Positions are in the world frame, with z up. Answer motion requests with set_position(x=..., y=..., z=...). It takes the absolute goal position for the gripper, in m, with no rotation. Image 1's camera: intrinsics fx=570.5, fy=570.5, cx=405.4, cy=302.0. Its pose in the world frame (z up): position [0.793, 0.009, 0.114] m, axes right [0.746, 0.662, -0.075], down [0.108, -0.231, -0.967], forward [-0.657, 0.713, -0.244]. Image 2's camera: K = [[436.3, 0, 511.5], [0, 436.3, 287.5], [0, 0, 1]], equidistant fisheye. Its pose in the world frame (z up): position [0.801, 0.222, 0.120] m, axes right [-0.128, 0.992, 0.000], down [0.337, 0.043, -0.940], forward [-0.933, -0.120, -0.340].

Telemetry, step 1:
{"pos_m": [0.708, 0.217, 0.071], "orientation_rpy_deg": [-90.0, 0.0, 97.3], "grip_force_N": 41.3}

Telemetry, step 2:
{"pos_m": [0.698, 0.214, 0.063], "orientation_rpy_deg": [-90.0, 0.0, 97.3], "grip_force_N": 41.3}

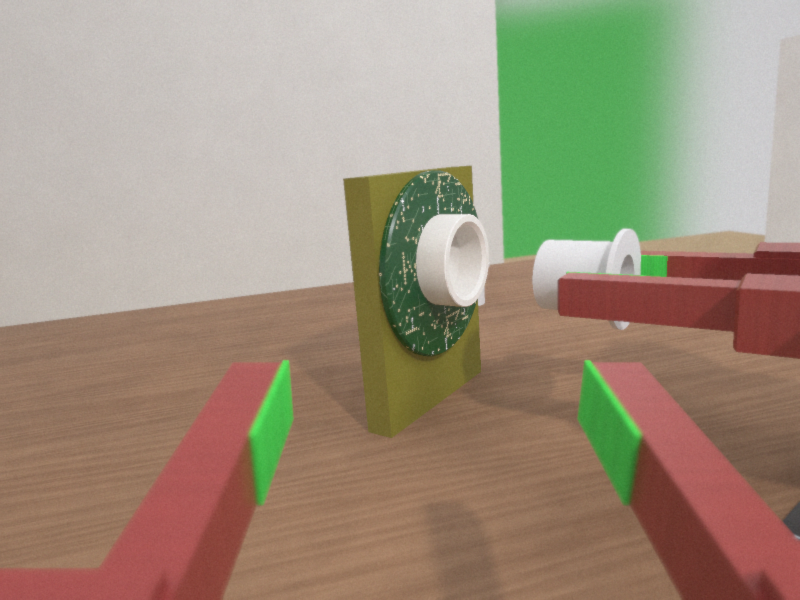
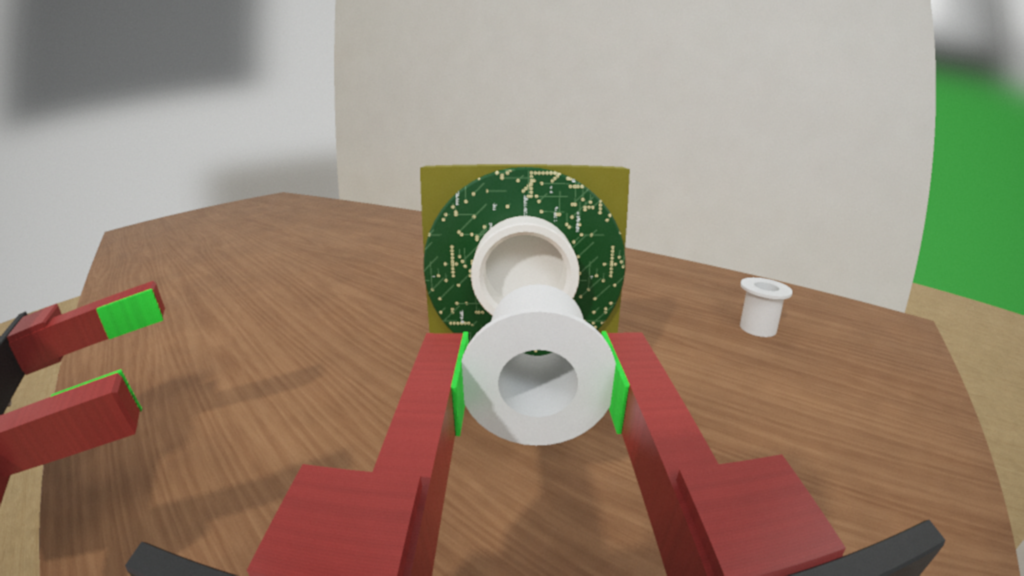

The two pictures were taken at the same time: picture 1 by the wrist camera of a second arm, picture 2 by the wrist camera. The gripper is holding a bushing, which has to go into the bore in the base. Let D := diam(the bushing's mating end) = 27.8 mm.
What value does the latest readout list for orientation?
[-90.0, 0.0, 97.3]

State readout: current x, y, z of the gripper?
[0.698, 0.214, 0.063]

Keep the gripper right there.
set_position(x=0.698, y=0.214, z=0.063)

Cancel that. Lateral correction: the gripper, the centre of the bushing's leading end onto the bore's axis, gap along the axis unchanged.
set_position(x=0.698, y=0.211, z=0.068)
